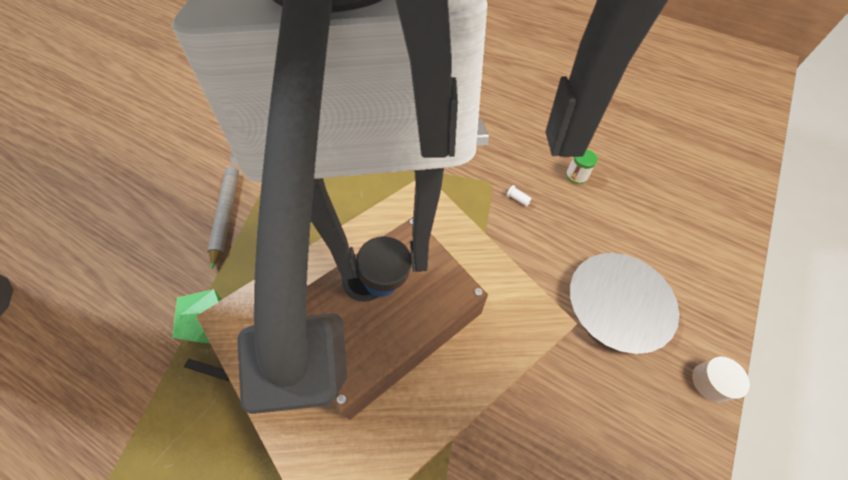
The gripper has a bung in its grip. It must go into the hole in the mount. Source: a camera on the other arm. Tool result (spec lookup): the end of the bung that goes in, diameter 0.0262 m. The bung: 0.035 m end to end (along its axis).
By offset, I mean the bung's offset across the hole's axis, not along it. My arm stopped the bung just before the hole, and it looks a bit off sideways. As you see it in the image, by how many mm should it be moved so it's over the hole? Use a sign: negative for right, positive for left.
+11 mm
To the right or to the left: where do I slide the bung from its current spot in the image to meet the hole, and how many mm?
To the left, 11 mm
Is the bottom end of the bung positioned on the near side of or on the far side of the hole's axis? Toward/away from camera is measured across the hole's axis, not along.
Near side
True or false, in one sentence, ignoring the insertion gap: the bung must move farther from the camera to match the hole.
True, it must move farther from the camera.
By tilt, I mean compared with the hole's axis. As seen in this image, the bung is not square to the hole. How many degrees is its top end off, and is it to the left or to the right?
8.6 degrees, to the right
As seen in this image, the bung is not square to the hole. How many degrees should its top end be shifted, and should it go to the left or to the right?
8.6 degrees, to the left
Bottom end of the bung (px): (381, 281)
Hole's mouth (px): (365, 278)
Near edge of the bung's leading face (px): (385, 296)
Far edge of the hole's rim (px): (361, 263)
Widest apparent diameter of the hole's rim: 36 px
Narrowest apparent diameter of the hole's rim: 32 px
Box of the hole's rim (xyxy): [347, 263, 383, 295]
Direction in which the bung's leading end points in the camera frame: [-0.17, 0.51, 0.84]
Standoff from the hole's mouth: 5 mm
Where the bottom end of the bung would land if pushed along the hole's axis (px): (381, 283)
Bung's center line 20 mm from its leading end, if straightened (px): (378, 269)
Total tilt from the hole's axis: 8.8°
